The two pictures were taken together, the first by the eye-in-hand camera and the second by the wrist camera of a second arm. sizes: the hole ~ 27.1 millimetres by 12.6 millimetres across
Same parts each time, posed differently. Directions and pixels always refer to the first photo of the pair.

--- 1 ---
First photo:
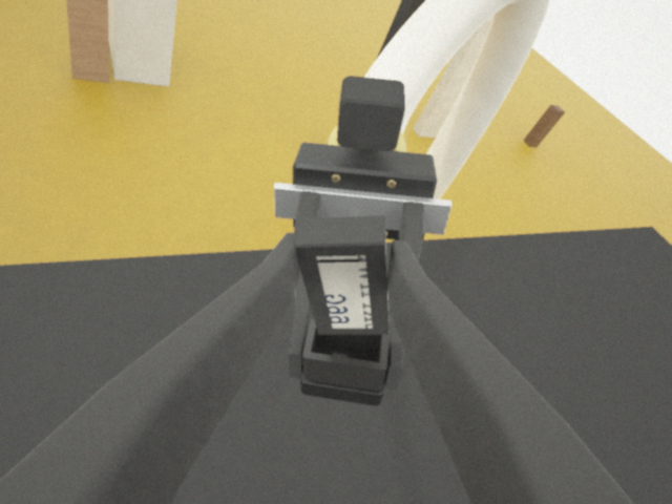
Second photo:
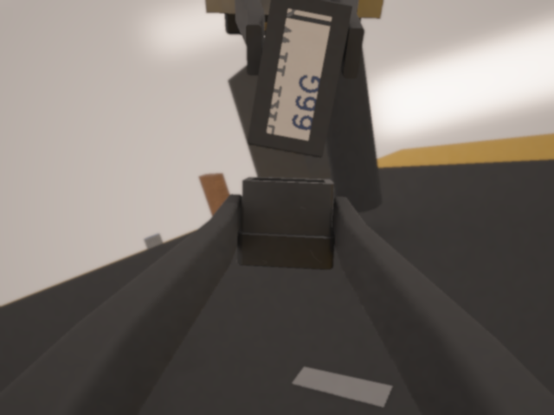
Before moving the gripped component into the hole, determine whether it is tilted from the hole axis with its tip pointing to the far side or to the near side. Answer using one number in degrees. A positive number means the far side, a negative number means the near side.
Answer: 1
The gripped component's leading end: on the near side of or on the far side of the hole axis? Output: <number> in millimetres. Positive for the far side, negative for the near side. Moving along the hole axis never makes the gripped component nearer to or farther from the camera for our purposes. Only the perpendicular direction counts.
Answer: 3.5
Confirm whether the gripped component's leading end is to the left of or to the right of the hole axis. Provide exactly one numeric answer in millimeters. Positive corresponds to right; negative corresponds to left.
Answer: 1.8
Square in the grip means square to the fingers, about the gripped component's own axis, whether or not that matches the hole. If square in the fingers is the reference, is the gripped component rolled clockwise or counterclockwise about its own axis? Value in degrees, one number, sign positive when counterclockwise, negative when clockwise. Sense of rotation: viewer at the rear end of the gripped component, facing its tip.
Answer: 0
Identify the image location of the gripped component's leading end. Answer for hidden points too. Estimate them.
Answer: (354, 321)
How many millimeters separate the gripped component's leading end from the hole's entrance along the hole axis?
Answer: 10.6 mm

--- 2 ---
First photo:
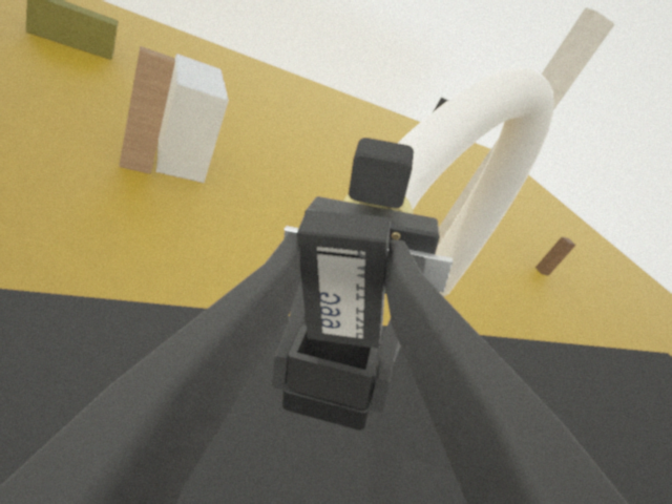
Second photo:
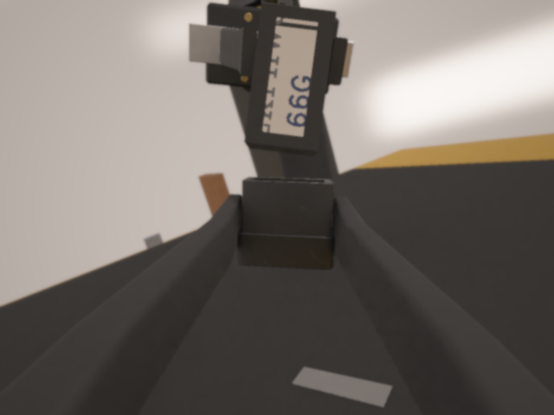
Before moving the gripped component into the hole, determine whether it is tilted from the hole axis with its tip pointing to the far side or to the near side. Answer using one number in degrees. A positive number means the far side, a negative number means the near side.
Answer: 8
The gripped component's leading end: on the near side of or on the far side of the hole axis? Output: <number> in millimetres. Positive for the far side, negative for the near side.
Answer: -0.6
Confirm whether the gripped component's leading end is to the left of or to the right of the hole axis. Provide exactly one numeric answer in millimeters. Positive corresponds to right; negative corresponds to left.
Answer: 3.2
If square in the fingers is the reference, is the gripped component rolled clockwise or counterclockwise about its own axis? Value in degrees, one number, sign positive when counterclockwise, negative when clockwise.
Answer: -7
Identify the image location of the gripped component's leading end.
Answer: (345, 331)
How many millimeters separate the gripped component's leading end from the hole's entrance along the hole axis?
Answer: 10.9 mm

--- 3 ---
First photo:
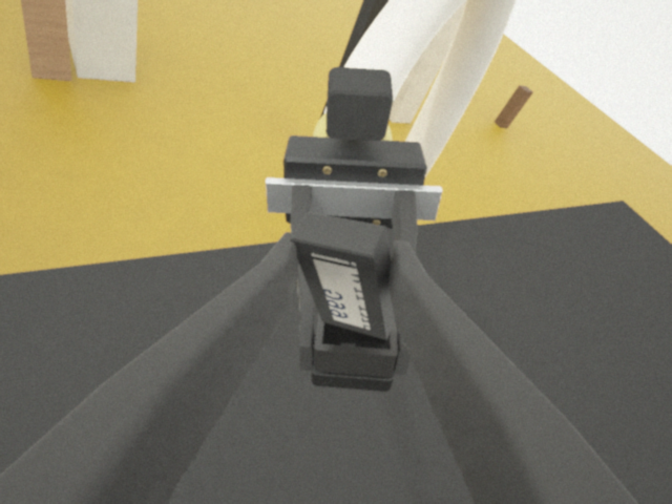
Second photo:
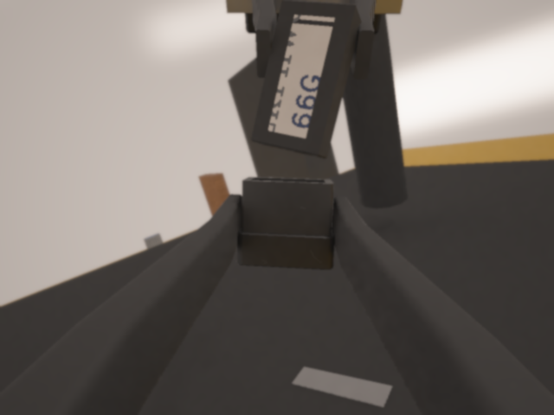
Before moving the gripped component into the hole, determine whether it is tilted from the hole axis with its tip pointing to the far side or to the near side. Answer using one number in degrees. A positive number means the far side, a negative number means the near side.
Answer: 4
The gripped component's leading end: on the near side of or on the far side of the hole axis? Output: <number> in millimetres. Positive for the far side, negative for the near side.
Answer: 0.2
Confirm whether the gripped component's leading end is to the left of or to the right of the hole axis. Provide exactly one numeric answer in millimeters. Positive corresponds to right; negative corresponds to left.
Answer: 0.2
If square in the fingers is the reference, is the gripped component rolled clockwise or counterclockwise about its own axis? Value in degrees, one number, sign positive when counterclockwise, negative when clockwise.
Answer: -18
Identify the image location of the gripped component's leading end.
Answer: (359, 317)
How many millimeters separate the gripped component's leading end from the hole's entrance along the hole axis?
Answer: 11.0 mm

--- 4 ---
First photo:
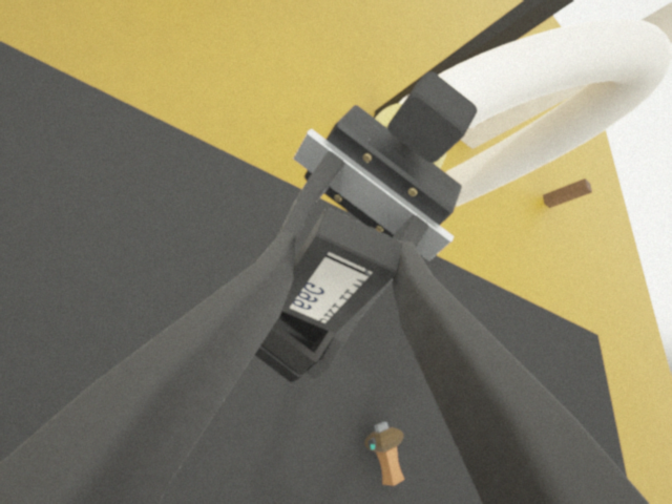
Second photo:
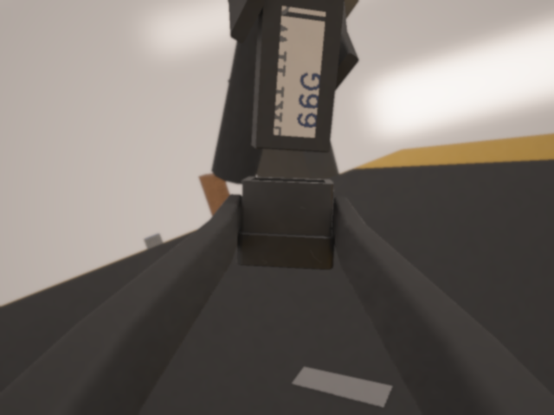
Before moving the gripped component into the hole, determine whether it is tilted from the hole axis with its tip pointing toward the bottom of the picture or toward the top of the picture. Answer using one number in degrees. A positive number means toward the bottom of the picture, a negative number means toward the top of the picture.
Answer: 3
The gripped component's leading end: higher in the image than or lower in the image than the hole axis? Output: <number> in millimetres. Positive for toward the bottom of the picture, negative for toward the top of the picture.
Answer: -1.8
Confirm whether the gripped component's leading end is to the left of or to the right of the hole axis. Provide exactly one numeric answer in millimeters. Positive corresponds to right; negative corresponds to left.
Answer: 1.0
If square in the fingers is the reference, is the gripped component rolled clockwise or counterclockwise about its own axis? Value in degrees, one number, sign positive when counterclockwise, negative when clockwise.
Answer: -11
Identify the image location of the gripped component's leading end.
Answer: (307, 307)
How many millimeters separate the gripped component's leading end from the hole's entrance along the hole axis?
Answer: 11.2 mm

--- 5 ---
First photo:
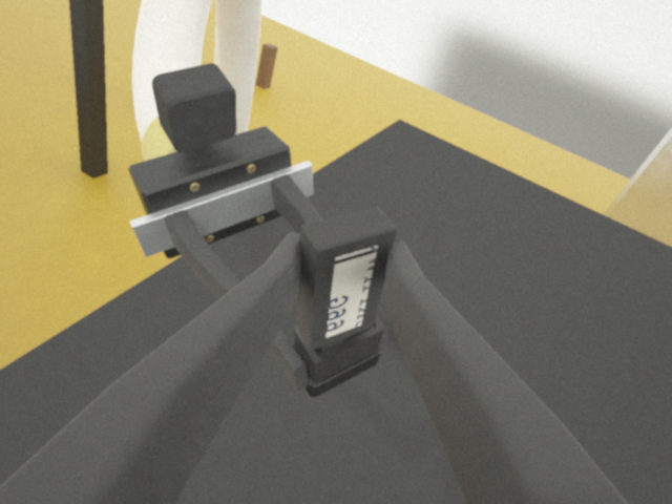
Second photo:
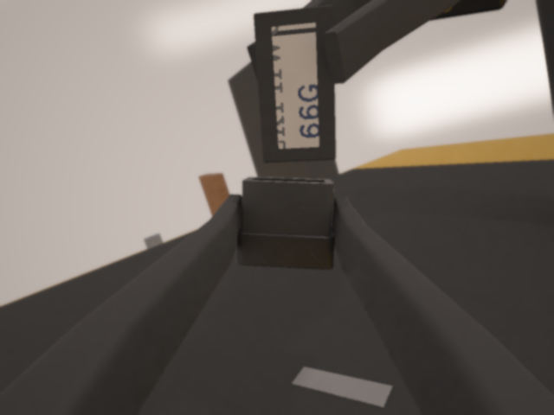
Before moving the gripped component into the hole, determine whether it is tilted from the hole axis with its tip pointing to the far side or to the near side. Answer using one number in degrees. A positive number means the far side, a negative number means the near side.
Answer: -7
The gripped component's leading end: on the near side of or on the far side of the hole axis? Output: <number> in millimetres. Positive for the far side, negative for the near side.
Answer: -4.5
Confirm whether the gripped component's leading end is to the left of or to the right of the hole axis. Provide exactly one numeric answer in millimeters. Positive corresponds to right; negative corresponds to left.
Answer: -1.8
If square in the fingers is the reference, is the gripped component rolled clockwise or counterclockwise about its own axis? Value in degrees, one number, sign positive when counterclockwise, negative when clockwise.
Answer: 31
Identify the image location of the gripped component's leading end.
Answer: (335, 327)
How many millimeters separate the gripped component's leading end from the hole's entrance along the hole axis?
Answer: 7.7 mm

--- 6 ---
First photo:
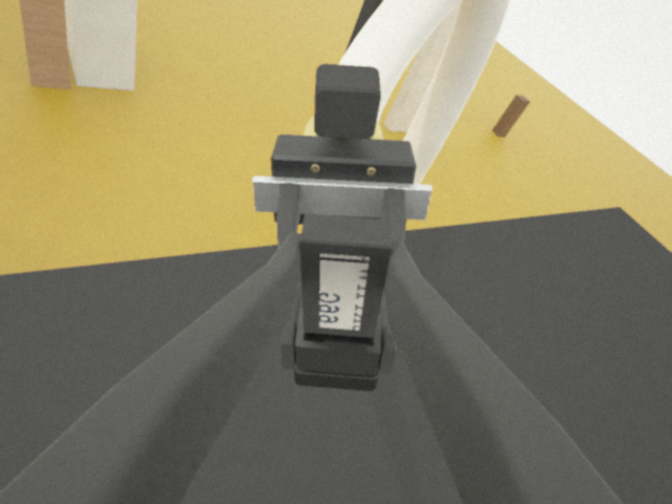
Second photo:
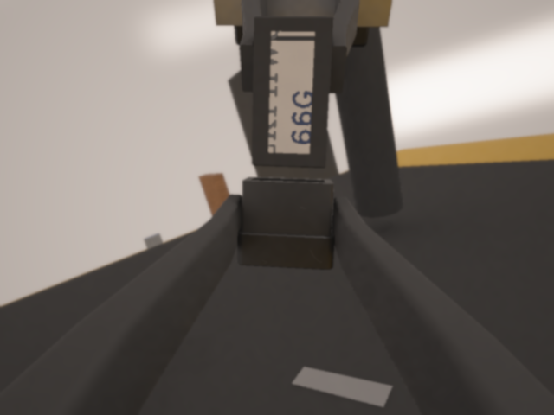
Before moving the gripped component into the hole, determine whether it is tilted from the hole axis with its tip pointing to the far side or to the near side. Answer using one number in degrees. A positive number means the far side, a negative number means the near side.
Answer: 0
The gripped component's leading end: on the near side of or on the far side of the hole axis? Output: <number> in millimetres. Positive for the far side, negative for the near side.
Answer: 0.0
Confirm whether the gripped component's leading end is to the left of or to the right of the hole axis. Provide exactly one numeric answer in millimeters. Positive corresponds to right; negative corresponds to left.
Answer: 0.0
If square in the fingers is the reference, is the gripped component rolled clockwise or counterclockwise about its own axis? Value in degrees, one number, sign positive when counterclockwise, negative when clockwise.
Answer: 0
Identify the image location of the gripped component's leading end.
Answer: (339, 322)
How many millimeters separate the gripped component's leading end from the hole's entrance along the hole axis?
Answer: 5.1 mm
